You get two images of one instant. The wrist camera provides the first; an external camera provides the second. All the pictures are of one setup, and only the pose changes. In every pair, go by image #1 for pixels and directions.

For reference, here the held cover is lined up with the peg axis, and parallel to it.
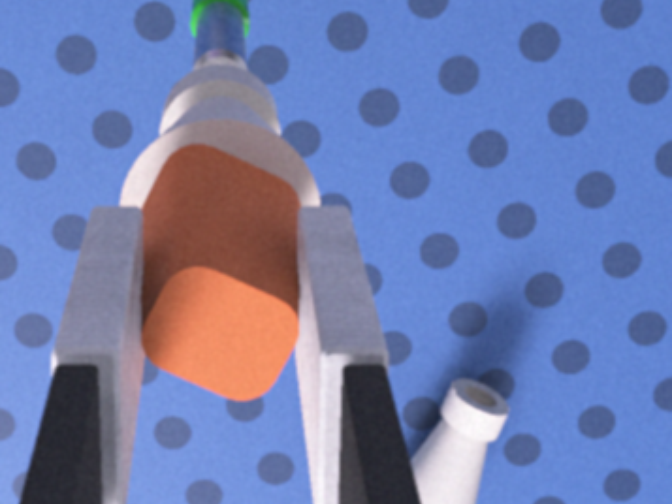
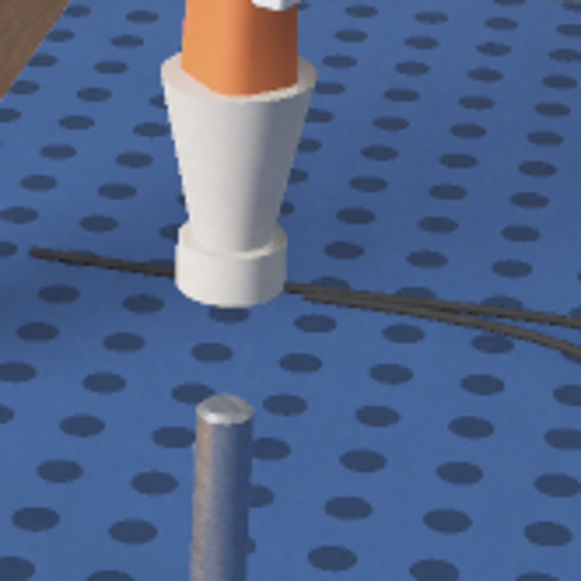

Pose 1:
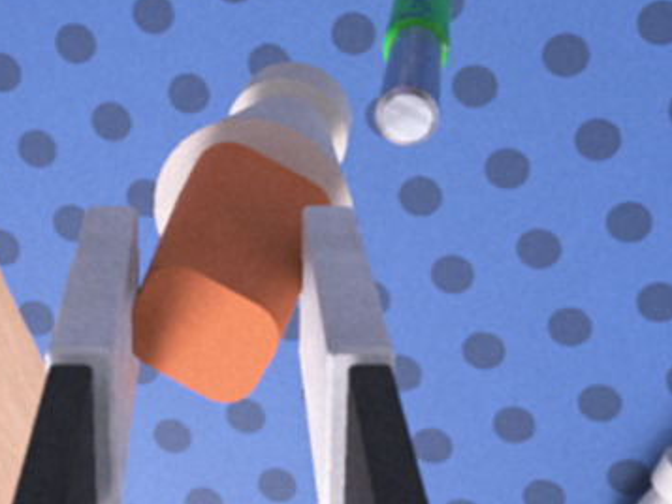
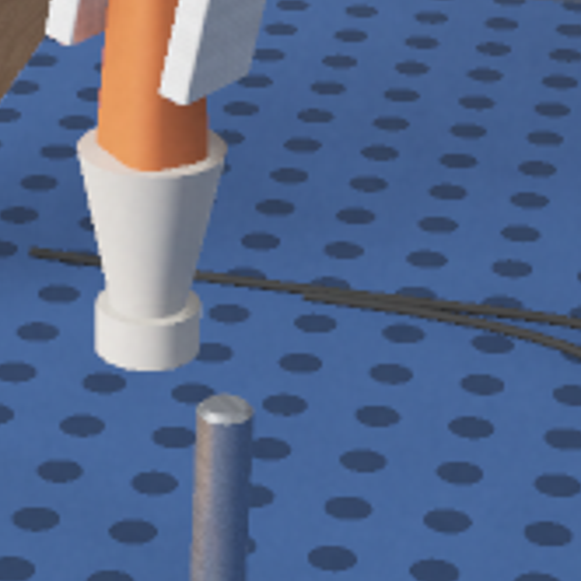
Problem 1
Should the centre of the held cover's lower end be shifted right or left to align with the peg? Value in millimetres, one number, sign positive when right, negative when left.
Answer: 19

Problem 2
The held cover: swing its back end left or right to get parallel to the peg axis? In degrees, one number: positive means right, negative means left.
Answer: 0.1
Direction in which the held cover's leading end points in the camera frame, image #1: [0.20, -0.26, 0.95]
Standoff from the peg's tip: 6 mm
